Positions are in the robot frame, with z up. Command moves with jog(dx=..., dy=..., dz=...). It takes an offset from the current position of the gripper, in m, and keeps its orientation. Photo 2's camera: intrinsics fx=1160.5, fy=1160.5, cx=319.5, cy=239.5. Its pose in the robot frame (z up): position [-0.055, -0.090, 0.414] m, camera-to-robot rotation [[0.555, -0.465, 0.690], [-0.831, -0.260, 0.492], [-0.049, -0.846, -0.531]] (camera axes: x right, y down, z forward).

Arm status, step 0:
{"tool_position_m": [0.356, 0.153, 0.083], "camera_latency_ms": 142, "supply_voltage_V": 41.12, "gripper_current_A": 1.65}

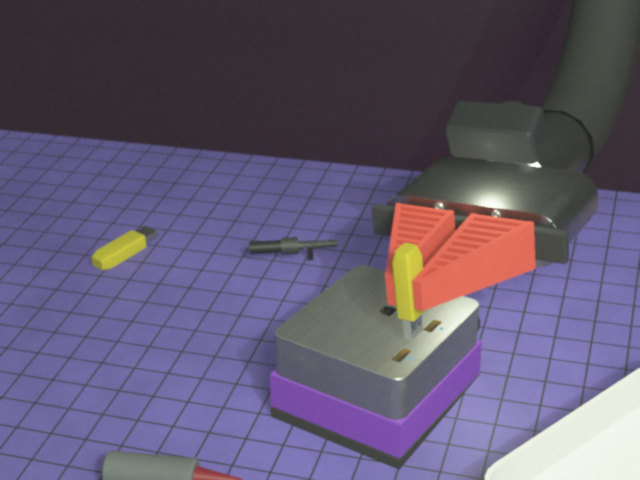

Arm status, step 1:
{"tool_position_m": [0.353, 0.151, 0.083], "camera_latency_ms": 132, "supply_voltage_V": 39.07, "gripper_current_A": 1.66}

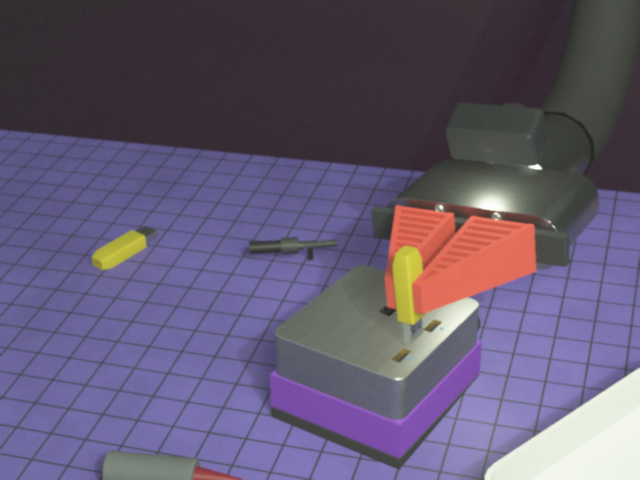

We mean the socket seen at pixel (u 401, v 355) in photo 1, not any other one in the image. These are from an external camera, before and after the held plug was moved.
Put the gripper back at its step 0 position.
jog(dx=0.003, dy=0.002, dz=0.000)
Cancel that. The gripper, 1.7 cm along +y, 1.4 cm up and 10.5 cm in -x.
jog(dx=-0.105, dy=0.017, dz=0.014)
